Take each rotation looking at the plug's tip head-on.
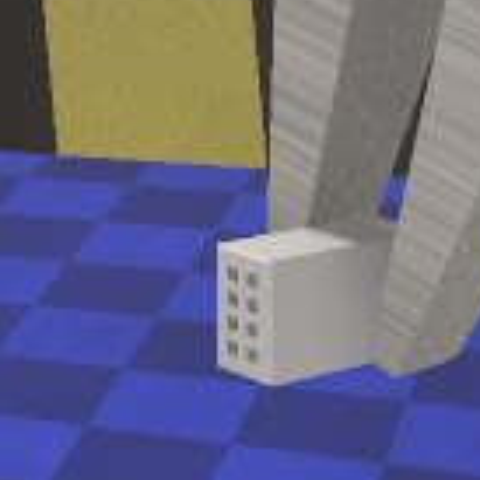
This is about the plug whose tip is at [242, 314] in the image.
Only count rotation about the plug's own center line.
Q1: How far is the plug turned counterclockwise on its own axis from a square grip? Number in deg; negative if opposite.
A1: 17

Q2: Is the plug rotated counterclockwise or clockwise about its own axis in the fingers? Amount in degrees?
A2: 17 degrees counterclockwise
